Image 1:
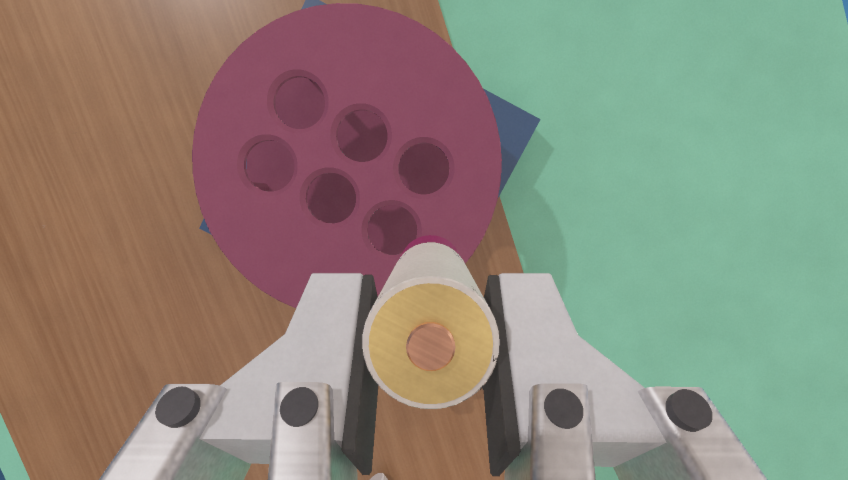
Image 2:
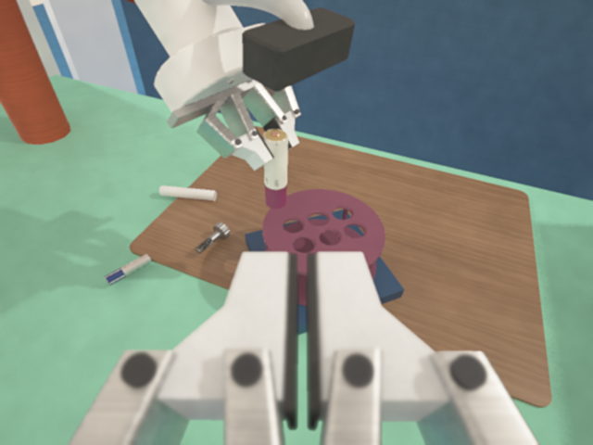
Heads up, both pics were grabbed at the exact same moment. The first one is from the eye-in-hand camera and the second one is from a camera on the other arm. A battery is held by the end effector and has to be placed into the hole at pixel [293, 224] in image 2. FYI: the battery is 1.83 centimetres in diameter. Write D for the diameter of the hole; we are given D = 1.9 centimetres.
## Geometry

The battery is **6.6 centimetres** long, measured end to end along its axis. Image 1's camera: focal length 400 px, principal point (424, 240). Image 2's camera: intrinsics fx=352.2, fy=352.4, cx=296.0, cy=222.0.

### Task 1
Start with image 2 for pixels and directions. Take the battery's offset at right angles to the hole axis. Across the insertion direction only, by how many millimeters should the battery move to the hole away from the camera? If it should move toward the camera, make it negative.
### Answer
+5.6 mm
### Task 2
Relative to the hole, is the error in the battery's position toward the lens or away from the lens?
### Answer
Toward the lens
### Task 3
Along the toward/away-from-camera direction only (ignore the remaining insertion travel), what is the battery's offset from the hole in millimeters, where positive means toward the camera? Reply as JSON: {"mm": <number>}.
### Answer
{"mm": 5.6}
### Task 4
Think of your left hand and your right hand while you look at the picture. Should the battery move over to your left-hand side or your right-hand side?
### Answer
It should move over to the right-hand side.
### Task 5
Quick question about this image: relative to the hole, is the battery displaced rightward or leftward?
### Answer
It's displaced leftward.
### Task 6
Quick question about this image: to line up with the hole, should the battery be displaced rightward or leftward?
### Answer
It should be displaced rightward.
